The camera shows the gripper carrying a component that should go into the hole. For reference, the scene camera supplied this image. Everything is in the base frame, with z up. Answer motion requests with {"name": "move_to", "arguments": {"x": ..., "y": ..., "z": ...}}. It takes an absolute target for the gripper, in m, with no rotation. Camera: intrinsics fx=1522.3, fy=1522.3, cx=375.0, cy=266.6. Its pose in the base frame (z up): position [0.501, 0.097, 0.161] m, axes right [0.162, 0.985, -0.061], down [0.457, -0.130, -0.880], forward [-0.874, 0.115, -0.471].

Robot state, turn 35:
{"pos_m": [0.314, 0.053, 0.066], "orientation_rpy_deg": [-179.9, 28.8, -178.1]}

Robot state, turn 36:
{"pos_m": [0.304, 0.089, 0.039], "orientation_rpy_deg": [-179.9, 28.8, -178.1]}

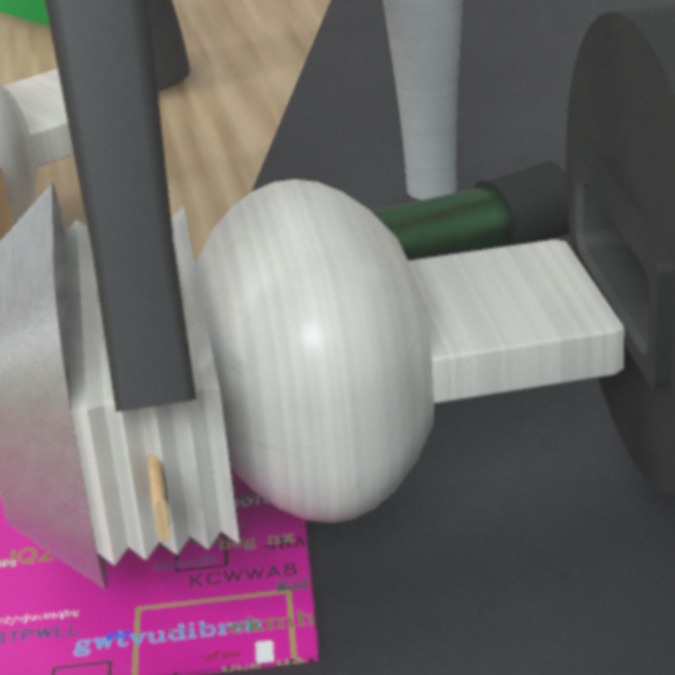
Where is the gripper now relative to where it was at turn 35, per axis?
[-0.010, 0.036, -0.027]
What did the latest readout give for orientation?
[-179.9, 28.8, -178.1]
